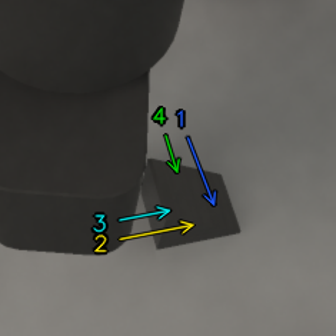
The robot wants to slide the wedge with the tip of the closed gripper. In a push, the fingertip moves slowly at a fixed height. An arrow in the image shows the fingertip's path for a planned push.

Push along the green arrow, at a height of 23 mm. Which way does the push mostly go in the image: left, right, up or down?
down

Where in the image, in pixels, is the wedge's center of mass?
(181, 204)

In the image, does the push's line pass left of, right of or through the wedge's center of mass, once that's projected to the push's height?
Through it

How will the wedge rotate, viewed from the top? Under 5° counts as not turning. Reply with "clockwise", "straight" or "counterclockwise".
straight
